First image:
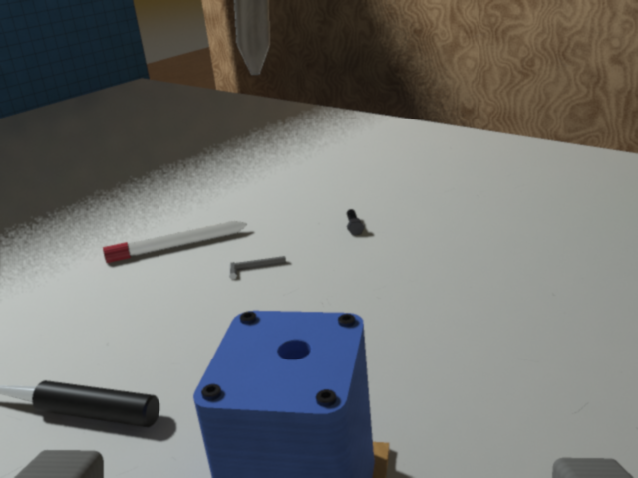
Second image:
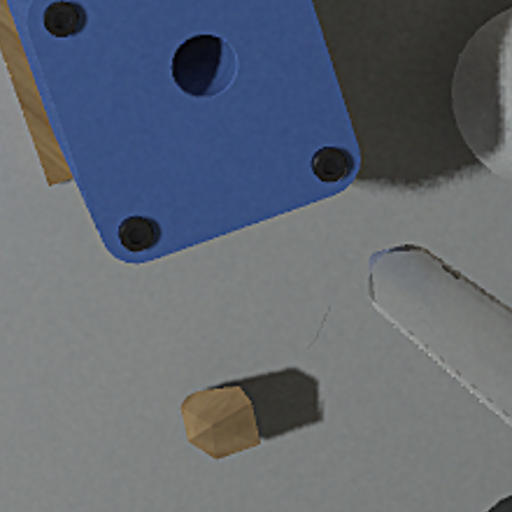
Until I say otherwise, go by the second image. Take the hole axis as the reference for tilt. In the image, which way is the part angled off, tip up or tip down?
Tip down

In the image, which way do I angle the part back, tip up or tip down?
Tip up

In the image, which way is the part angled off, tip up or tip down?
Tip down

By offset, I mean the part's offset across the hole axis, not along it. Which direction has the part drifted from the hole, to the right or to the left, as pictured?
It has drifted to the left.

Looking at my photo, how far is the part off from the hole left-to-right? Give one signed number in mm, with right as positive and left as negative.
-1 mm

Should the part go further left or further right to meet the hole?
right

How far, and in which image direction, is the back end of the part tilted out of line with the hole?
4° to the right

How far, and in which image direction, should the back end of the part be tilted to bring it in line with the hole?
4° to the left

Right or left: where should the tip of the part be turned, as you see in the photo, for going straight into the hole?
right
